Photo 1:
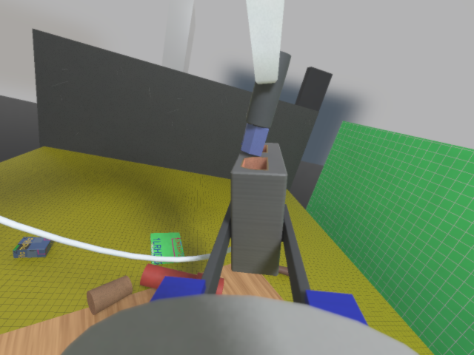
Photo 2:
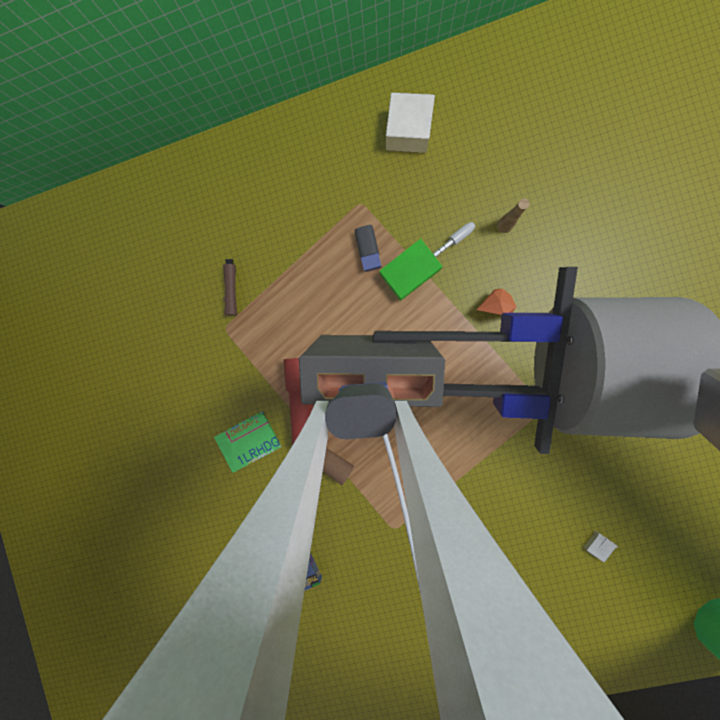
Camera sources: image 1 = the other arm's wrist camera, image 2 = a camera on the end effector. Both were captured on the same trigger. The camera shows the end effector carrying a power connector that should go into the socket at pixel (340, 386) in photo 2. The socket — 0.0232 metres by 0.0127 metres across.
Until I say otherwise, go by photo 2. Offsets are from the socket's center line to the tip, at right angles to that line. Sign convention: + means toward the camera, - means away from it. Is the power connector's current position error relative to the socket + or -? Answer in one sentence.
The error is -.
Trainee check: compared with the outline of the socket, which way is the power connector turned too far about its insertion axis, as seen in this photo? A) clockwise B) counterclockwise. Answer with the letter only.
B
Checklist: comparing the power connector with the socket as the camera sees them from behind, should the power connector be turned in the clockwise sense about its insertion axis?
Yes
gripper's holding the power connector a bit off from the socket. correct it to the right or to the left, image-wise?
to the left
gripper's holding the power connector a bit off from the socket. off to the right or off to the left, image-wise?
to the right
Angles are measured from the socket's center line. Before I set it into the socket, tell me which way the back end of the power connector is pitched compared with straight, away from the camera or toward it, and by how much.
Toward the camera by 13°
